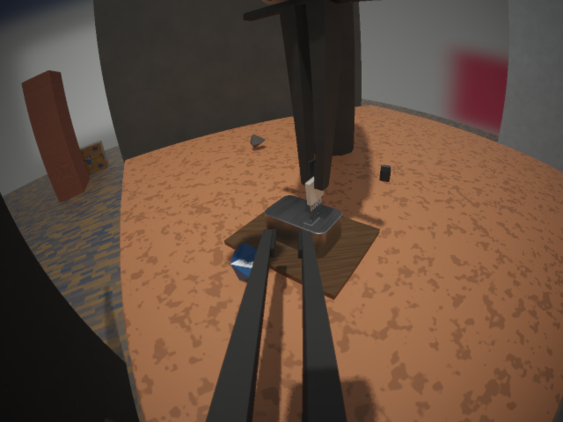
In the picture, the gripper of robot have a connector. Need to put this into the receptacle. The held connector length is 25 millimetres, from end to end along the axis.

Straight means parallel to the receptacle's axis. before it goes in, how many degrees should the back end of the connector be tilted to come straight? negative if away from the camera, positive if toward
-6°
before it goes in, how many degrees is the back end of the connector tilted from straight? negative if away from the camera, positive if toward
+6°
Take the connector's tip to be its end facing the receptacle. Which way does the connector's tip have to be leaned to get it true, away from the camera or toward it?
Toward
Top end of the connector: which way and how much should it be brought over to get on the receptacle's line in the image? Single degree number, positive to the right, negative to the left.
4°
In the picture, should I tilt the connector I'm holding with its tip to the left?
Yes
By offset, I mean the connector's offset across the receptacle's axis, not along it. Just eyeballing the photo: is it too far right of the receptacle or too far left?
It's too far right.
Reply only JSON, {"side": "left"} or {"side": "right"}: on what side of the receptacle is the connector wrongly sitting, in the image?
{"side": "right"}
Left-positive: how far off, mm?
-1.6 mm
